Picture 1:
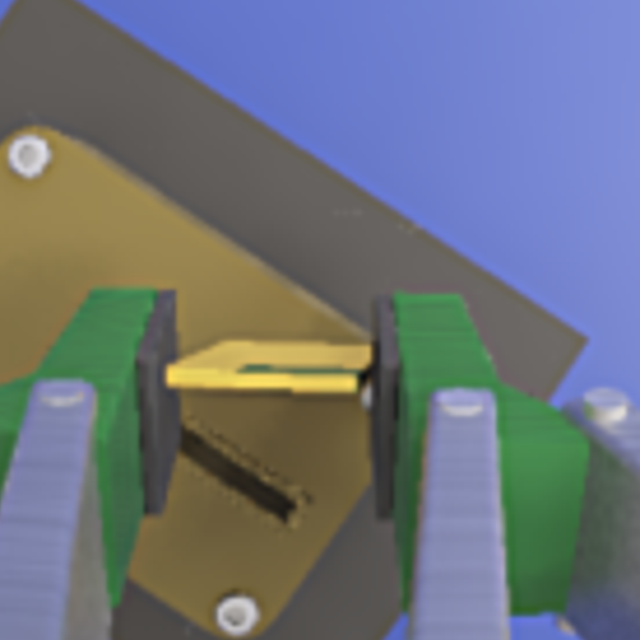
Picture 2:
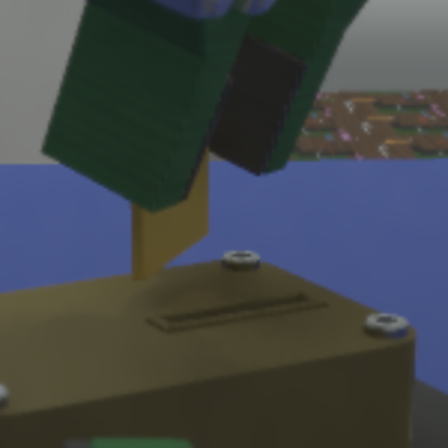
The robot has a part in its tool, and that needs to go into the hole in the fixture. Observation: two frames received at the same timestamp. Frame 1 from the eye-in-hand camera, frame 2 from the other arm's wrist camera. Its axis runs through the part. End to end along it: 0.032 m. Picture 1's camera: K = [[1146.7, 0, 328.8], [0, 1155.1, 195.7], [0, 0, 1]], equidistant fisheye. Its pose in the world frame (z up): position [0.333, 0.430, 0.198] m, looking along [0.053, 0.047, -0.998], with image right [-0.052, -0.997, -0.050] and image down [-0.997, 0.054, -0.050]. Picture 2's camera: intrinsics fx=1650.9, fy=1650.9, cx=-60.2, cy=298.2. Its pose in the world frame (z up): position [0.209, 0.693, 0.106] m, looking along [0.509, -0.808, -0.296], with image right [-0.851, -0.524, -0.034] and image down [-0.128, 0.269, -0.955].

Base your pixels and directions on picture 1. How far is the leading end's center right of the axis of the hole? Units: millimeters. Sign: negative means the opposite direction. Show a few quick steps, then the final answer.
Leading end at (304, 350), hole at (220, 466)
Gap along the axis ≈ 2.6 mm
Pushed straight in, it lands at (305, 349)
Its miss has a component of 86.0 px right
Scale that way ≈ 6.54 px/mm
Offset = 86.0 / 6.54 = 13.1 mm
Answer: 13.1
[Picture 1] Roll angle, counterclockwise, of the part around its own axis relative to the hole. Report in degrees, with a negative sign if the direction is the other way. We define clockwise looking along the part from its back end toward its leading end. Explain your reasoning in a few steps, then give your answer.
Across its leading end, its midline runs from (304, 357) to (304, 343)
Matched to the hole, that would run from (300, 356) to (308, 344)
So it's rolled about 33° counterclockwise
Answer: 33
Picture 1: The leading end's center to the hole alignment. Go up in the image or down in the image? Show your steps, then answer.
Leading end at (304, 350), hole at (220, 466)
Gap along the axis ≈ 2.6 mm
Pushed straight in, it lands at (305, 349)
Its miss has a component of 118.5 px up in the image
Scale that way ≈ 6.54 px/mm
Offset = 118.5 / 6.54 = 18.1 mm
Answer: down
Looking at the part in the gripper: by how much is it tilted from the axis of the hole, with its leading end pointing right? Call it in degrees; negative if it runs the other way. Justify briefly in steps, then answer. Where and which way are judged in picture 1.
Leading end at (304, 350)
30 mm back along its center line: (262, 378)
If it were straight, that would be at (287, 371)
The difference has a component of 25.0 px left
At about 8.1 px/mm, that's 25.0 / 8.1 = 3.1 mm
Its back end leans asin(3.1 / 30) = 6° that way, so its leading end points right
Answer: 6
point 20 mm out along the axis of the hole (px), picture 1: (199, 492)
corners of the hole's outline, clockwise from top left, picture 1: (157, 408), (297, 503), (283, 523), (144, 429)
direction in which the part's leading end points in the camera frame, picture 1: [0.15, 0.02, 0.99]
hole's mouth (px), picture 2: (236, 307)
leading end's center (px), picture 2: (172, 257)
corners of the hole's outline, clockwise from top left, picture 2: (159, 315), (299, 293), (312, 299), (171, 322)
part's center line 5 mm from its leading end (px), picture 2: (171, 229)
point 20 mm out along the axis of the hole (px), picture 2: (239, 184)
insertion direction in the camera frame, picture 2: [0.03, 0.95, 0.30]
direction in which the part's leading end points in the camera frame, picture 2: [0.07, 0.92, 0.39]
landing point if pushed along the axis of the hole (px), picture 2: (171, 271)
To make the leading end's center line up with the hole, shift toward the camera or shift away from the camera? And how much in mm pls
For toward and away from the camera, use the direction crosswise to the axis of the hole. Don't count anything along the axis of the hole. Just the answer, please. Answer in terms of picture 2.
19.7 mm toward
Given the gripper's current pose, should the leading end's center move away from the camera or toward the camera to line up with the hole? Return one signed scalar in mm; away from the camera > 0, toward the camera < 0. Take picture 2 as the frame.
-19.7
